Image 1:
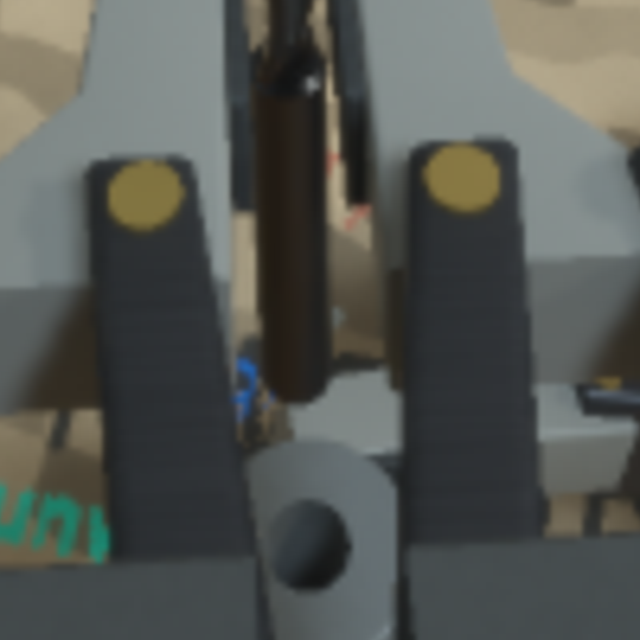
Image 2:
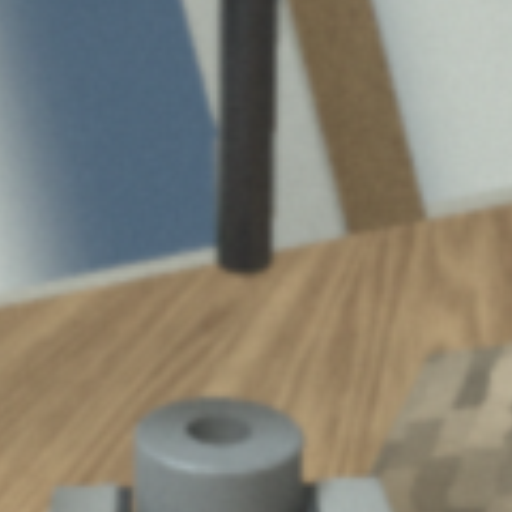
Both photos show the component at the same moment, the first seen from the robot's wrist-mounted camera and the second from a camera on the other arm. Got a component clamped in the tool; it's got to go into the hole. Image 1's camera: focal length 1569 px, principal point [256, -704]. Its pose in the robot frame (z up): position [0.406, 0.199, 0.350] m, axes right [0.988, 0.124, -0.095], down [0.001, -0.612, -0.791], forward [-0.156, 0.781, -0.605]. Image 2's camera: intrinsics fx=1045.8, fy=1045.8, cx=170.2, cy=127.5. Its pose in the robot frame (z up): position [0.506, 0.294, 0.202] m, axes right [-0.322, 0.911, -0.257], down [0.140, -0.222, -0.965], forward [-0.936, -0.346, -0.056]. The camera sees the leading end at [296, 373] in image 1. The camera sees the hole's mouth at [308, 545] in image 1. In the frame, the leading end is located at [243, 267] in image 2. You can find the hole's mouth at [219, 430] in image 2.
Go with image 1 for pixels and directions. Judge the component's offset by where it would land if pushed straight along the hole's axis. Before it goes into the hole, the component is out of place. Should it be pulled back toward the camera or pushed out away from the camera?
Pulled back

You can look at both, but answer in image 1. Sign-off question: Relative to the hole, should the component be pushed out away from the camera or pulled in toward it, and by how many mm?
In toward the camera, 2.6 mm

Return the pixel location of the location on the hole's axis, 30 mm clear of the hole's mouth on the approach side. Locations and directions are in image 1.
[294, 337]

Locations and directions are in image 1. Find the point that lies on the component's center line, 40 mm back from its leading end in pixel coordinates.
[286, 60]

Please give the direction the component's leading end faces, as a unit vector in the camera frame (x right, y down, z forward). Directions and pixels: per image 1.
[0.03, 0.93, 0.36]

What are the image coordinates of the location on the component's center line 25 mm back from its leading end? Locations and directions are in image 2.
[247, 64]

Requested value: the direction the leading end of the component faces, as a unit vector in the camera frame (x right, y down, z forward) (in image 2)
[-0.01, 0.98, 0.18]

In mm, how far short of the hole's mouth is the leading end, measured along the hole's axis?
21.2 mm

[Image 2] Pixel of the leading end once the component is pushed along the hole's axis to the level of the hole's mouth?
[240, 431]

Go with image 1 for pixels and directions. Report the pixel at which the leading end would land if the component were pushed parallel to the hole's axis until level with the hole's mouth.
[306, 516]
